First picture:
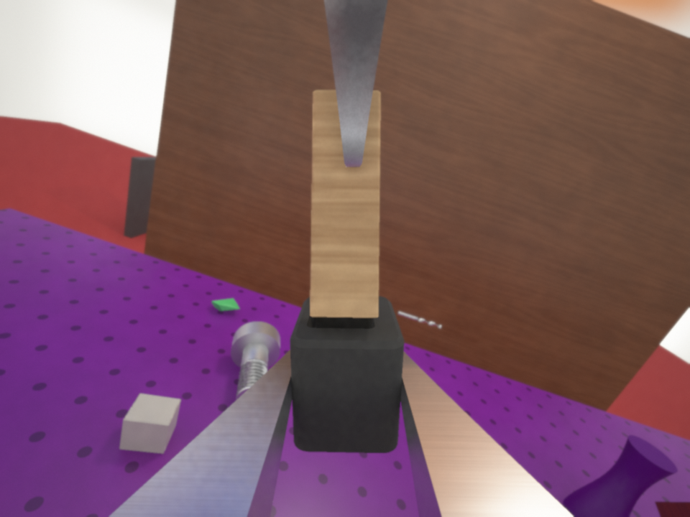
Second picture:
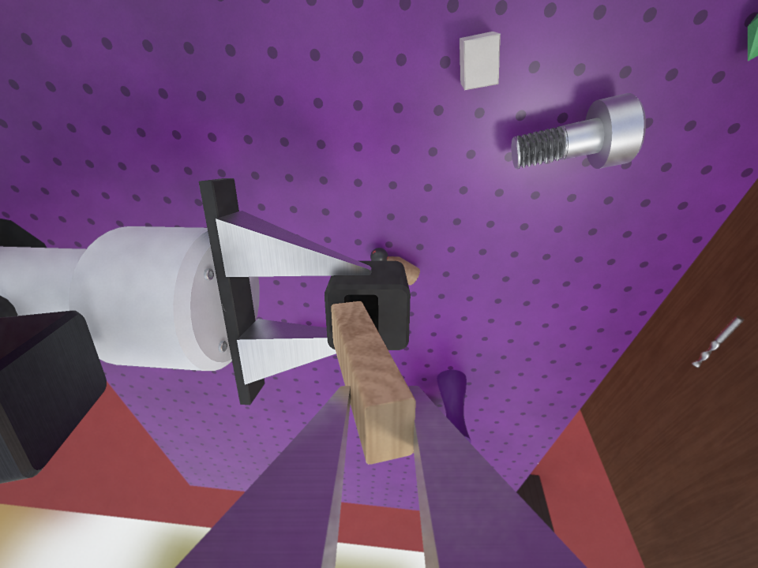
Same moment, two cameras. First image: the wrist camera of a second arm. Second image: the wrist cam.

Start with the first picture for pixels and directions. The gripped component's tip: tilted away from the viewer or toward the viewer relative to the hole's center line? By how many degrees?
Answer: Toward, 15°

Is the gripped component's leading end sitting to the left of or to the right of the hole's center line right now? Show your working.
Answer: Tip at (344, 313), hole at (341, 317)
Gap along the axis ≈ 3.7 mm
Pushed straight in, it lands at (344, 325)
Its miss has a component of 3.1 px to the right
Scale that way ≈ 3.51 px/mm
Offset = 3.1 / 3.51 = 0.9 mm
Answer: Right

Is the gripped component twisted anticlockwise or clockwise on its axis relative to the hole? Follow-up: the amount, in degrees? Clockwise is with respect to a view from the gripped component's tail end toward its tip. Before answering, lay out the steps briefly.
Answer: Across its tip, its midline runs from (312, 313) to (376, 314)
Matched to the hole, that would run from (312, 313) to (376, 314)
So it's rolled about 0°
Answer: 0°

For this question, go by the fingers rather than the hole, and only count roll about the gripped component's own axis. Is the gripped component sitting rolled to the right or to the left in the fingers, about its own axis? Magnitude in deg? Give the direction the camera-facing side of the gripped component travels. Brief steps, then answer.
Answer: Across its tip, its midline runs from (312, 313) to (376, 314)
Square in the fingers, that would run from (312, 313) to (376, 314)
So it's rolled about 0°
Answer: 0°

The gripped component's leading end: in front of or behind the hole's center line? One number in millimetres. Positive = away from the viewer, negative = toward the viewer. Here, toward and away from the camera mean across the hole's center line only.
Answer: -5.4

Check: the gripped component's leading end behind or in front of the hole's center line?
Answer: In front
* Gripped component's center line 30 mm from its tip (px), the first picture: (345, 204)
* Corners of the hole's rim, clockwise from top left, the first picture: (311, 307), (371, 308), (375, 328), (305, 327)
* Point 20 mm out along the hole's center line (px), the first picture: (341, 251)
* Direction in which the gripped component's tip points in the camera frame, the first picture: [-0.01, 1.00, -0.01]
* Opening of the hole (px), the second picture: (361, 316)
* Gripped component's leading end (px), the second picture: (347, 322)
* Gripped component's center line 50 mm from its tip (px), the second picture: (381, 408)
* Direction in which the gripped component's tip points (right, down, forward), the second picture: [-0.26, -0.34, 0.90]
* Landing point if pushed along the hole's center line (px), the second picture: (348, 318)

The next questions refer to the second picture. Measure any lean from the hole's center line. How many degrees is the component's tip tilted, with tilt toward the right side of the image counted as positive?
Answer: -15°
